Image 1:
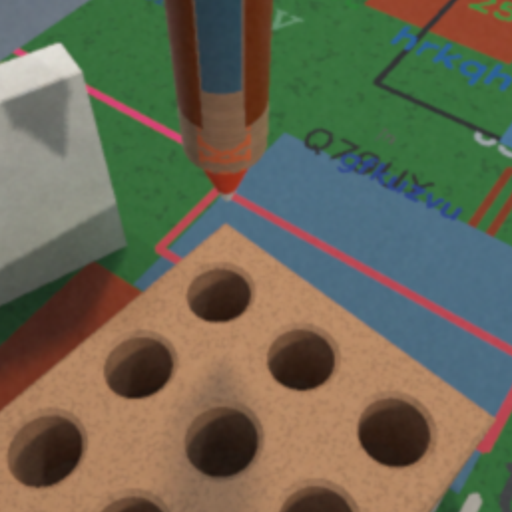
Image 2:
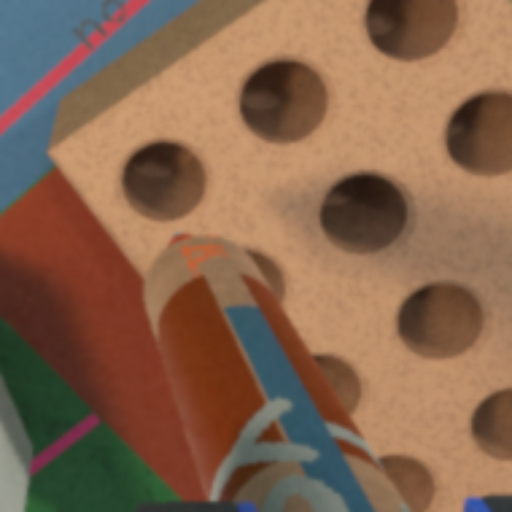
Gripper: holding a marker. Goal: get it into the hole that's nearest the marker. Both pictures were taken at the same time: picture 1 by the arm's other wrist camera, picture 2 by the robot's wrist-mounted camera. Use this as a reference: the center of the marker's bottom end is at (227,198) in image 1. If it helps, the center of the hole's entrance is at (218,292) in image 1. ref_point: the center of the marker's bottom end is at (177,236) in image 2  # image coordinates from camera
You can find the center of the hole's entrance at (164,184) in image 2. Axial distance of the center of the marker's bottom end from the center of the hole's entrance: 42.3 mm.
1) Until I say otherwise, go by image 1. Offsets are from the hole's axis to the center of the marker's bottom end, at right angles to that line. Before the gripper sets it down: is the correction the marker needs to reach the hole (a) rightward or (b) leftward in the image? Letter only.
b
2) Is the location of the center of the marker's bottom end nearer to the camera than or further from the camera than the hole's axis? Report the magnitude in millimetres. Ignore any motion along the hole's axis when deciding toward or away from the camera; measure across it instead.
Further, 0.1 mm
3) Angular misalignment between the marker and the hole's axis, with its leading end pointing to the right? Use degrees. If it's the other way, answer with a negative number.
0
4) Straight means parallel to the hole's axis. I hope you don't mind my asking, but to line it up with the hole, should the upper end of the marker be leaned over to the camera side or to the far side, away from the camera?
Far side
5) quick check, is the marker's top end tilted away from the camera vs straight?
no
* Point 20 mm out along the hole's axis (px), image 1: (214,252)
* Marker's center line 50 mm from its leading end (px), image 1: (220,46)
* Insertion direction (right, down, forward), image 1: [-0.01, 0.58, 0.81]
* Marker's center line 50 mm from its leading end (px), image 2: (243,379)
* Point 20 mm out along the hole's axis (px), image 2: (168,215)
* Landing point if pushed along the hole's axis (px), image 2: (166,166)
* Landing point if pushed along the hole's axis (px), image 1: (232,290)
